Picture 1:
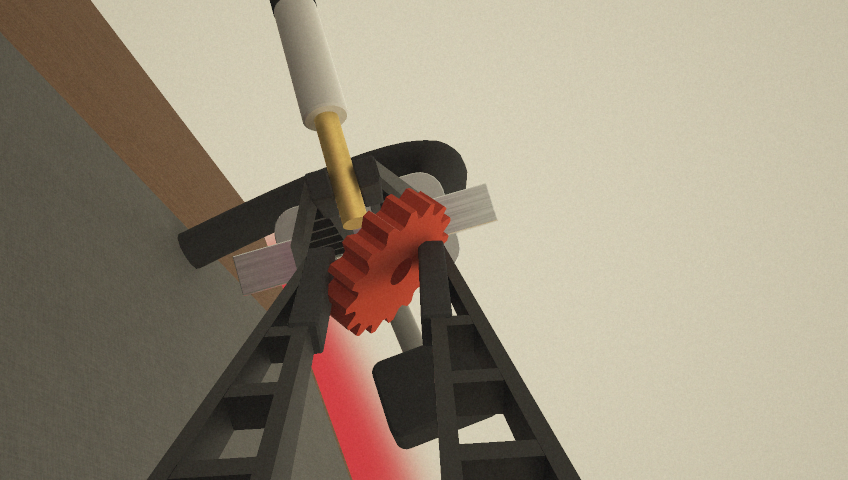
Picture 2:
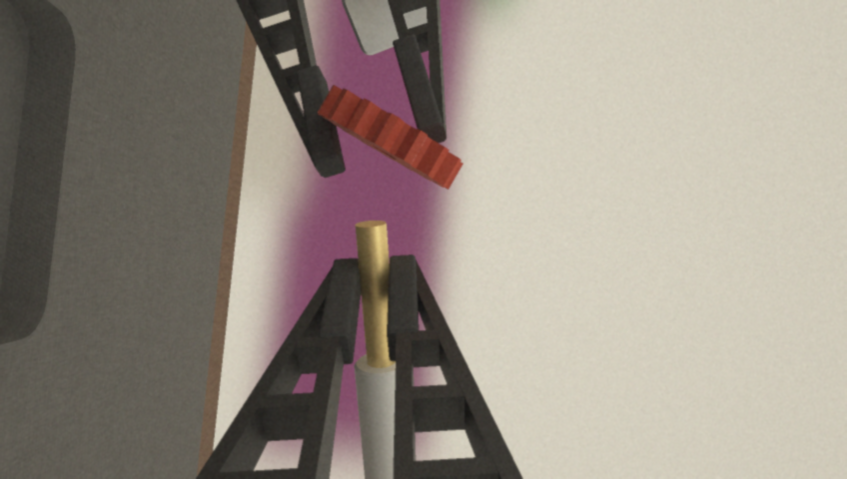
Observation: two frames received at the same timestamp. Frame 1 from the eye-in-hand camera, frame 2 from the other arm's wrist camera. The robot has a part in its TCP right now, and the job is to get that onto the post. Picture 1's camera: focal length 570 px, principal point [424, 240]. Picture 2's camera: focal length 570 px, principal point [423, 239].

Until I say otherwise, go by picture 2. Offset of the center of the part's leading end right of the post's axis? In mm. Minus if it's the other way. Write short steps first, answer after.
Leading end at [383, 152], post at [370, 223]
Gap along the axis ≈ 14.8 mm
Pushed straight on, it lands at [387, 212]
Its miss has a component of 18.1 px right
Scale that way ≈ 4.24 px/mm
Offset = 18.1 / 4.24 = 4.3 mm
Answer: 4.3
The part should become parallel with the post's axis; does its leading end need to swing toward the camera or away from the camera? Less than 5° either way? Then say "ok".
Away
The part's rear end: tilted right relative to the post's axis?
Yes
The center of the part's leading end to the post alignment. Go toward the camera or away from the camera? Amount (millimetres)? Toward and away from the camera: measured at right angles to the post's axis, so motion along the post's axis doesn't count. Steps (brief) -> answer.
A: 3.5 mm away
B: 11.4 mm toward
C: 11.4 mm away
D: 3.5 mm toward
Picture 2: leading end at [383, 152], post at [370, 223]
Picture 1: leading end at [378, 255], post at [356, 223]
Let g be the gap along the axis, d the offset away from picture 2's camera, and s the offset to the right in picture 2
s ≈ 4.3 mm
In picture 2 it looks 16.9 mm out along the axis: 0.98 g + 0.21 d = 16.9
In picture 1 it looks 8.6 mm out along the axis: 0.91 g - 0.41 d - 0.04 s = 8.6
Solving: g = 14.8 mm, d = 11.4 mm
Answer: B
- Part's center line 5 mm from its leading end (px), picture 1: [394, 266]
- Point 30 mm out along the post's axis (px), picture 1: [386, 330]
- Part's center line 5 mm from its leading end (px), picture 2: [393, 133]
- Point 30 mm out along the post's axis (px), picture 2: [359, 87]
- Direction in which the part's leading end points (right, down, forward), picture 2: [-0.50, 0.86, 0.06]
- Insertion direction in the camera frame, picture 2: [0.06, 0.97, 0.24]
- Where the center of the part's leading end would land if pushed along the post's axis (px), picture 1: [362, 200]
